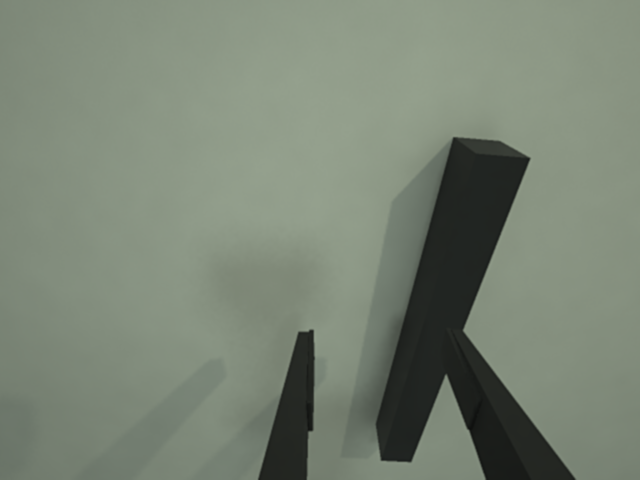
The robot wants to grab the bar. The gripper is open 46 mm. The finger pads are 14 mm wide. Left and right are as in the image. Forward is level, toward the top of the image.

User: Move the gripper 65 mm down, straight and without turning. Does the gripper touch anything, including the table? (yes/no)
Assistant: yes

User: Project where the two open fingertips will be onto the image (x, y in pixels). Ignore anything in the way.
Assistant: (316, 249) and (404, 248)

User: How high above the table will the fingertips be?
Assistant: -20 mm

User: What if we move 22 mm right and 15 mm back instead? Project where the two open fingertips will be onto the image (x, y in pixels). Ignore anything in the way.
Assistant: (371, 371) and (492, 369)

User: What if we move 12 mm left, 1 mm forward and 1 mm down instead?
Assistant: (281, 339) and (409, 337)
